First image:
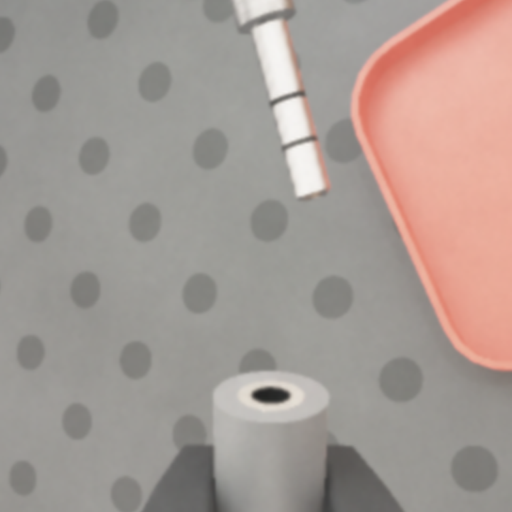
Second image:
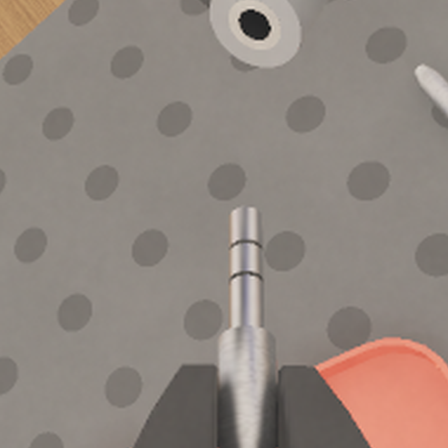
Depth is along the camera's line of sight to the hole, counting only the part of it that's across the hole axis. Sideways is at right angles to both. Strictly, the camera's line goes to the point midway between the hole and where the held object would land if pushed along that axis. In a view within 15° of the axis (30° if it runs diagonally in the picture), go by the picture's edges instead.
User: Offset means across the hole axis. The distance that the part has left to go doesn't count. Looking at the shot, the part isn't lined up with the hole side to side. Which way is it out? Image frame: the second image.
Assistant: Right
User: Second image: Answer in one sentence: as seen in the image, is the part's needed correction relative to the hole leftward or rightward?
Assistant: Its needed correction is leftward.
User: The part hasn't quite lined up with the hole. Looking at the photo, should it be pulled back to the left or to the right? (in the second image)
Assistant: It should be pulled back to the left.
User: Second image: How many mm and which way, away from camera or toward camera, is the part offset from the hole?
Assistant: 16.7 mm away from the camera.
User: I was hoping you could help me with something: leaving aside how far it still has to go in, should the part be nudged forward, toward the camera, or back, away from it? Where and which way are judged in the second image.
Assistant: forward
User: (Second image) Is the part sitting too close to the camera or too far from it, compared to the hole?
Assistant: Too far
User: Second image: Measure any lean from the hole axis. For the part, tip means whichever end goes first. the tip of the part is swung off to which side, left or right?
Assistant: left
